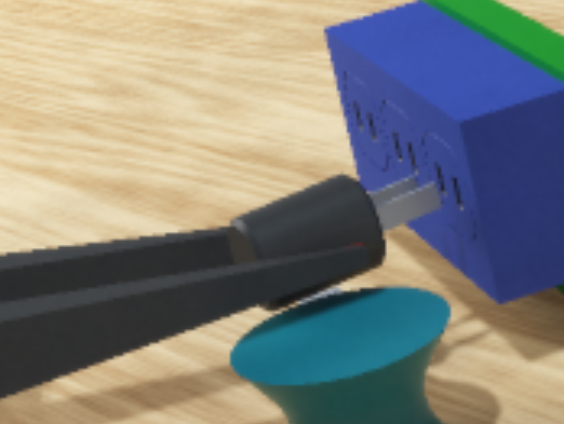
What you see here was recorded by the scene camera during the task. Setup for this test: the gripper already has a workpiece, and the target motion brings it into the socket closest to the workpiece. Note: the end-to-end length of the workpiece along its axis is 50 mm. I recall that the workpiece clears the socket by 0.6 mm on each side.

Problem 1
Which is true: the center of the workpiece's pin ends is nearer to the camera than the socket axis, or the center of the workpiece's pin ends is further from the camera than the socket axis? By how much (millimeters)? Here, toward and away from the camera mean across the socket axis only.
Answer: Unclear from this view: probably between 7.0 mm nearer and 7.0 mm further. I'd look again from closer, or from another side.
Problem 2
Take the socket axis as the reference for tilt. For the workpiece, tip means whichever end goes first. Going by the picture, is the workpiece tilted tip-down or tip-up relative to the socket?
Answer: tip-up
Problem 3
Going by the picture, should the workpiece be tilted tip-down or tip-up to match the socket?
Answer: tip-down
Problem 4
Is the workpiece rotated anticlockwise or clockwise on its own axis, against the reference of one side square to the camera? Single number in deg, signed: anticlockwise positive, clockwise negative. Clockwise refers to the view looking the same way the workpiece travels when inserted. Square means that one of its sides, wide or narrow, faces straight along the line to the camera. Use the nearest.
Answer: -16
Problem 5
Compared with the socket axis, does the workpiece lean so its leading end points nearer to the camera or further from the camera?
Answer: further
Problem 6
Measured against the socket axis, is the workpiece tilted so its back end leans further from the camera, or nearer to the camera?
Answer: nearer
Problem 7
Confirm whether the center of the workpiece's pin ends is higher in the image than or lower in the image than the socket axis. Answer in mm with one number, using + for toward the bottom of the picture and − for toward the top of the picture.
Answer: -0.5
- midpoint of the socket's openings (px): (448, 186)
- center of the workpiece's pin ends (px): (428, 190)
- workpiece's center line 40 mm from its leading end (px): (285, 251)
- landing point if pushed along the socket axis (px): (447, 184)
